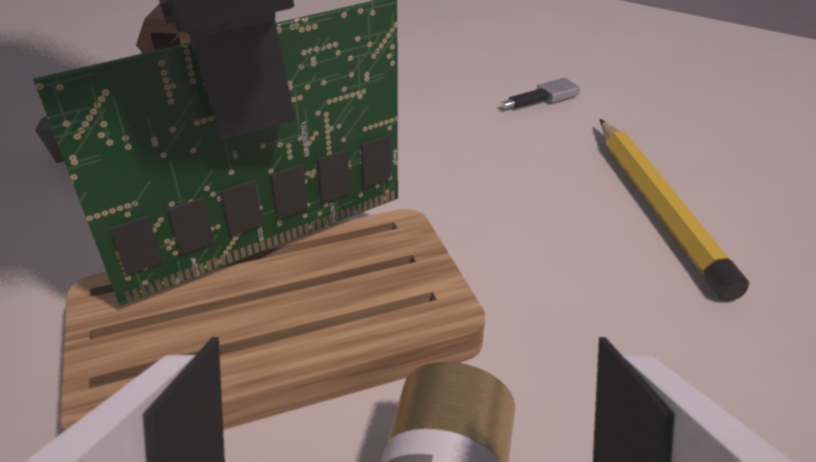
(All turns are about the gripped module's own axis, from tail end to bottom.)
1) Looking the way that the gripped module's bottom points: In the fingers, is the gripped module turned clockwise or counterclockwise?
counterclockwise
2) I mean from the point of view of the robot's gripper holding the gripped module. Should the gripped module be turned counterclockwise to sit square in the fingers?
no
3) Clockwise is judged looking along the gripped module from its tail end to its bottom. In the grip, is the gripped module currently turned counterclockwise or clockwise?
counterclockwise
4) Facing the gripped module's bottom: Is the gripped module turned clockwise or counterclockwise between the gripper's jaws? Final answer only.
clockwise
